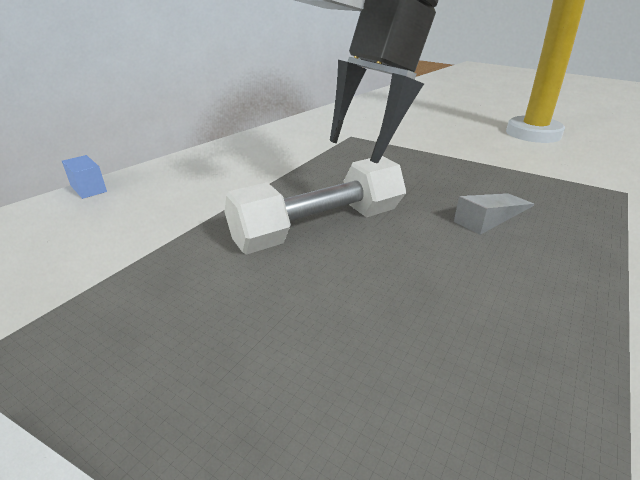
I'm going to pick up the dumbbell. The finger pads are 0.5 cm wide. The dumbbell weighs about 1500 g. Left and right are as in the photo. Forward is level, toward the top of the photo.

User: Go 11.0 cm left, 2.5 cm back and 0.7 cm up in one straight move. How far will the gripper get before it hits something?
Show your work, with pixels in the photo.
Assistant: Path of the gripper's tip: (352, 151) to (243, 153)
Height above the table: 7.7 cm to 8.4 cm
Nothing is in the way.
Answer: All the way
